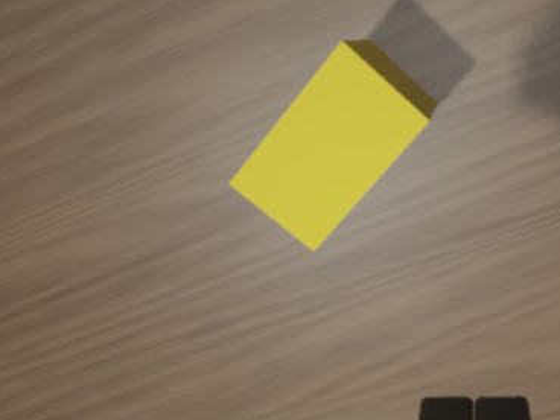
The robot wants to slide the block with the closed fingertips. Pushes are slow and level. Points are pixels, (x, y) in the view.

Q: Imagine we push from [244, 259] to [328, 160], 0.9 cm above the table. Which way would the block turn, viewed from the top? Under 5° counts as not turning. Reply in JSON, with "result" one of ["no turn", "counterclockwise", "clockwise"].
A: {"result": "no turn"}
